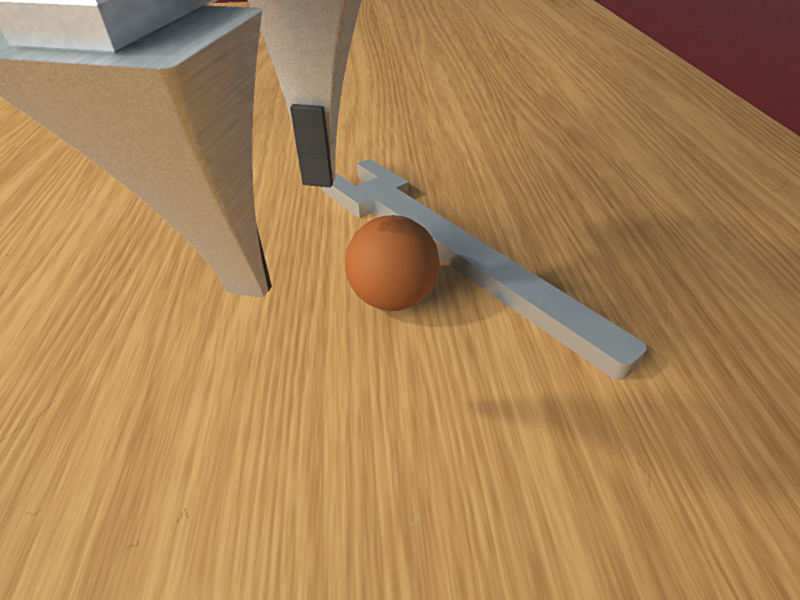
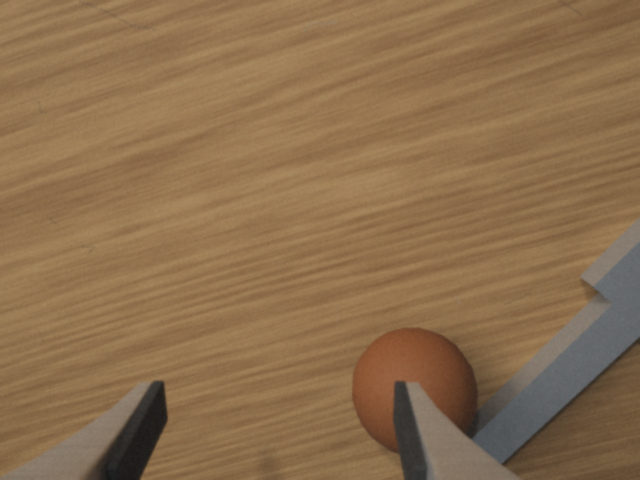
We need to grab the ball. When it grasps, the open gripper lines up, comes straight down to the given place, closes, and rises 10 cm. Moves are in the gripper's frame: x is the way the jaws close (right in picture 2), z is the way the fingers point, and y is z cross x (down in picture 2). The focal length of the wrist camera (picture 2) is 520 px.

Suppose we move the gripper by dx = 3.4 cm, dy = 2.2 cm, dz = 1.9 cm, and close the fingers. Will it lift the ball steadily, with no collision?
No
